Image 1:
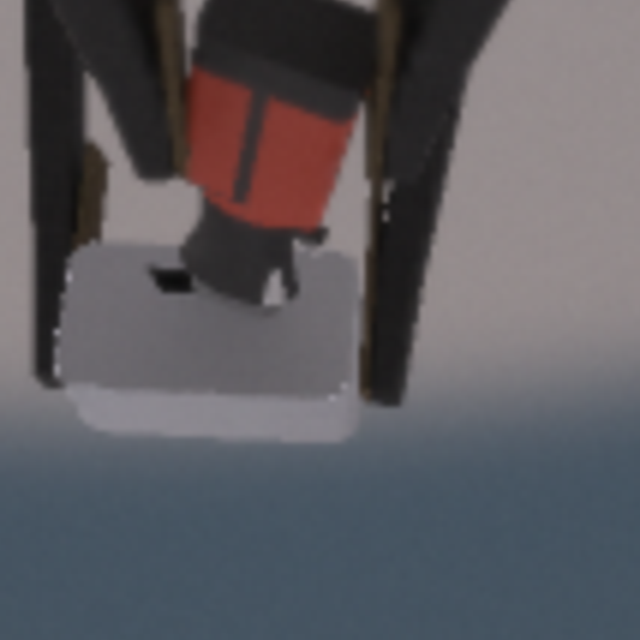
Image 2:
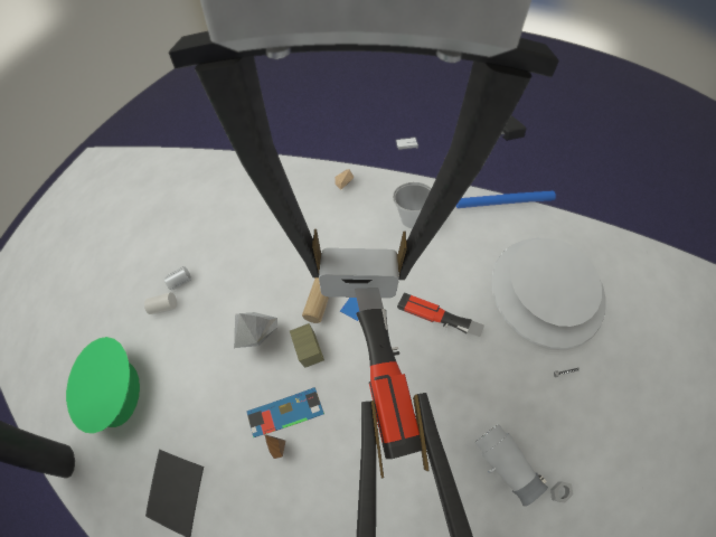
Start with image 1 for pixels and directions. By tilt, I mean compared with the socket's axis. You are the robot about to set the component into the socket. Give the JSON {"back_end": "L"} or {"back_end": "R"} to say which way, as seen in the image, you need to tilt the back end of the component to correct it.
{"back_end": "L"}
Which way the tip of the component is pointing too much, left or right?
It points too much to the left.
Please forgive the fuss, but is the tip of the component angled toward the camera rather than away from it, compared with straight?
No
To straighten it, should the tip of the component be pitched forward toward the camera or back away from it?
The tip should be pitched forward toward the camera.
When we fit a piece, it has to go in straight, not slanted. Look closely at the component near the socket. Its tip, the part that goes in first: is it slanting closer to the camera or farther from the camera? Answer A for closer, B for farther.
B
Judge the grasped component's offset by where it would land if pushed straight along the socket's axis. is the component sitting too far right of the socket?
yes
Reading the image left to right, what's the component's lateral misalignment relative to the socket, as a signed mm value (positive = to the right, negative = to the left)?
+2.8 mm
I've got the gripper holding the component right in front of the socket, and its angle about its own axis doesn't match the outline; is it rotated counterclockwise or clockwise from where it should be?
It's rotated 16° clockwise from where it should be.
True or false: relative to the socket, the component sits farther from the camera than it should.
False
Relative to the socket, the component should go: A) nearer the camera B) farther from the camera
B
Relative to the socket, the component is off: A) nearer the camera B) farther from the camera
A
